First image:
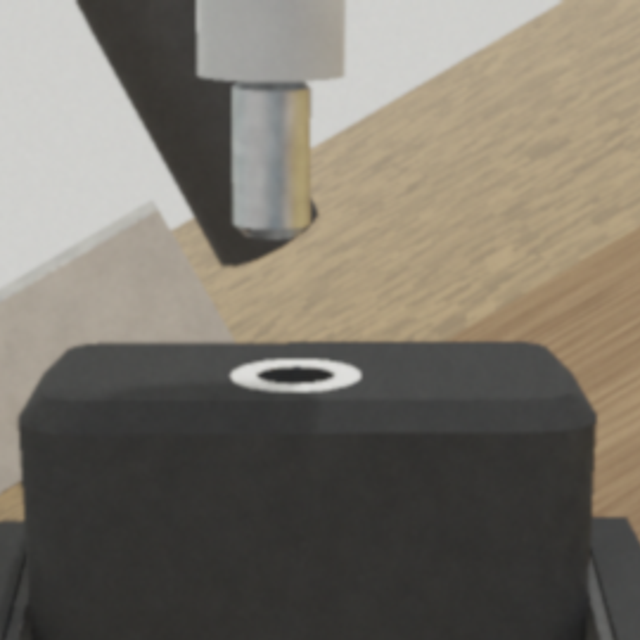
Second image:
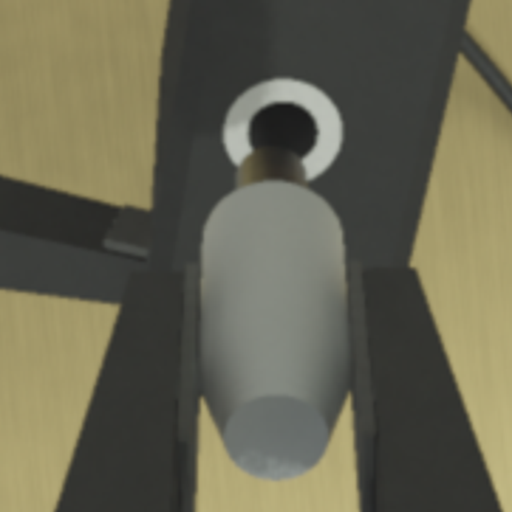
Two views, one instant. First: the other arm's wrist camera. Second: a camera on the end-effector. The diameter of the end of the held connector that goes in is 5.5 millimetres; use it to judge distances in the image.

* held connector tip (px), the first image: (271, 234)
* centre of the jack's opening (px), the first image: (295, 375)
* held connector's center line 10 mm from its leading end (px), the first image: (271, 90)
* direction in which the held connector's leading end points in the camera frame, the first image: [-0.01, 0.94, 0.35]
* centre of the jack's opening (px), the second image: (282, 133)
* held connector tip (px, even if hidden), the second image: (271, 172)
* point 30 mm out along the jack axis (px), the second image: (292, 321)
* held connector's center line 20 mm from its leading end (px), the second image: (273, 306)
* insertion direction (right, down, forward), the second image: [-0.02, -0.53, 0.85]
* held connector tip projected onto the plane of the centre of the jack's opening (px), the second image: (269, 113)
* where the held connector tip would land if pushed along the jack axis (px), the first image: (273, 380)

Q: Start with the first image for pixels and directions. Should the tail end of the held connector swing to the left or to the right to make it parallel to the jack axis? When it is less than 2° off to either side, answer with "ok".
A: ok

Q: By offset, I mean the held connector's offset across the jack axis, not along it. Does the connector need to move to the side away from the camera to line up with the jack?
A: Yes

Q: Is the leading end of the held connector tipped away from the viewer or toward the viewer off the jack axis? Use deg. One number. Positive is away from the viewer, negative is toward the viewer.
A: 0

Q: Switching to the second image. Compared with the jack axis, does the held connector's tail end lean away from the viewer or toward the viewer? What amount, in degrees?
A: away, 1°
